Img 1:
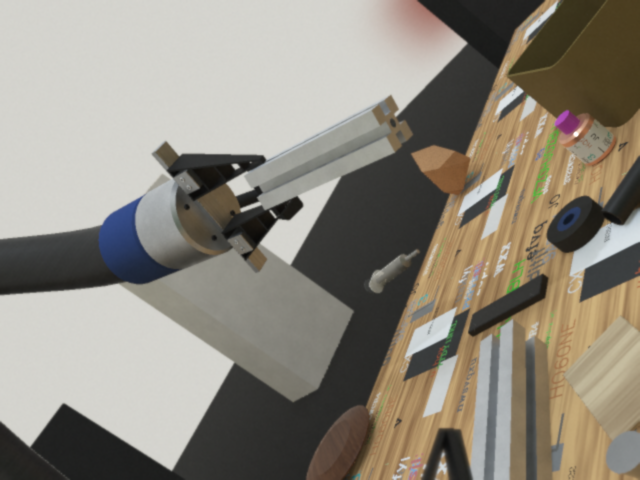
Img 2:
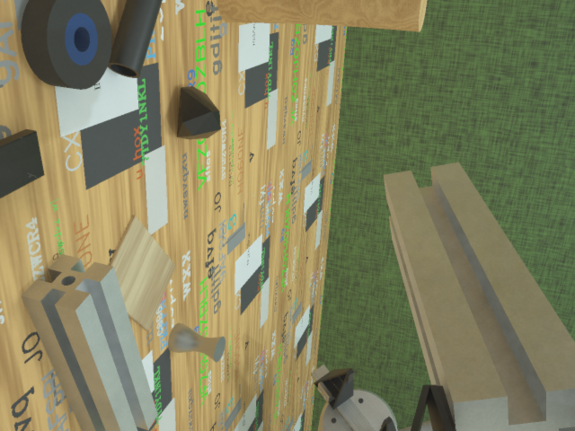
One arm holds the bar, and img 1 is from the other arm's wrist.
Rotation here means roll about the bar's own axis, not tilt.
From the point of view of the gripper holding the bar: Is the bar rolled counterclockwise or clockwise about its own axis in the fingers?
Counterclockwise
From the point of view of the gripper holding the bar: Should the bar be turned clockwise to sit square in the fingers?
Yes
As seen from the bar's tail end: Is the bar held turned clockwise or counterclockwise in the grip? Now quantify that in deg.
Counterclockwise, 11 degrees
